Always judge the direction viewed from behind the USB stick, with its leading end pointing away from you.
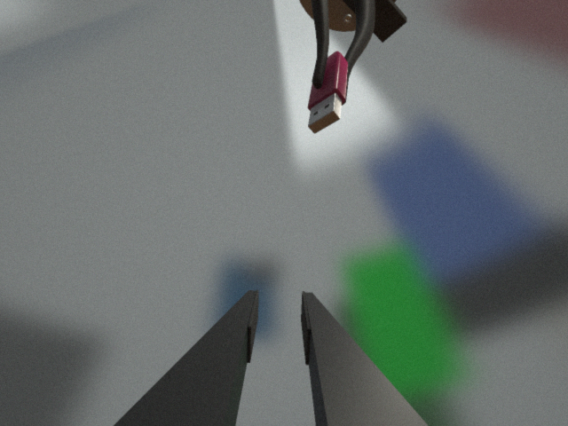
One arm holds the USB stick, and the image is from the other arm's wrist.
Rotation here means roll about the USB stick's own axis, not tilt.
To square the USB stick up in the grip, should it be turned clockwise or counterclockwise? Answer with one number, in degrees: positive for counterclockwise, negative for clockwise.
-10
